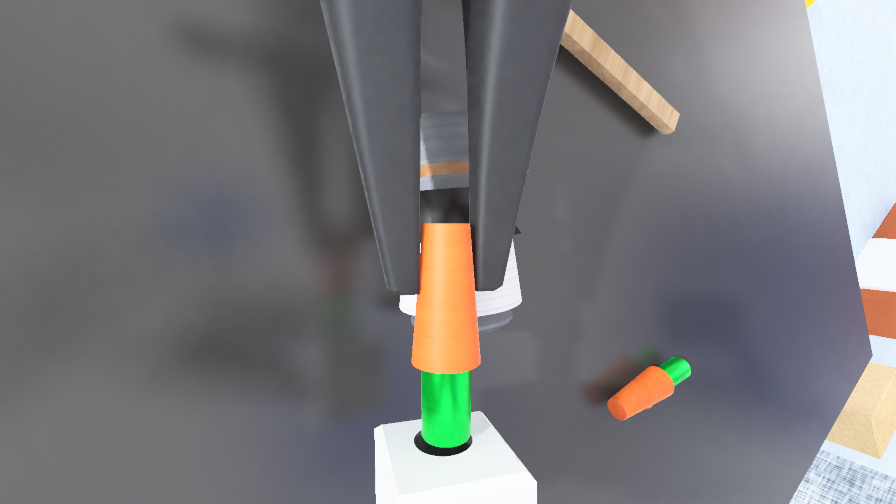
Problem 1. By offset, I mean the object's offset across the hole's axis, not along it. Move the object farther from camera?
Yes
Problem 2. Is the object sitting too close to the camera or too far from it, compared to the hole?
Too close
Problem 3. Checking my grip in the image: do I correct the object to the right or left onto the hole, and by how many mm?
Left, 0.7 mm
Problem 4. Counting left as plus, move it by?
0.7 mm
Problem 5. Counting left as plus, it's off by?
-0.7 mm
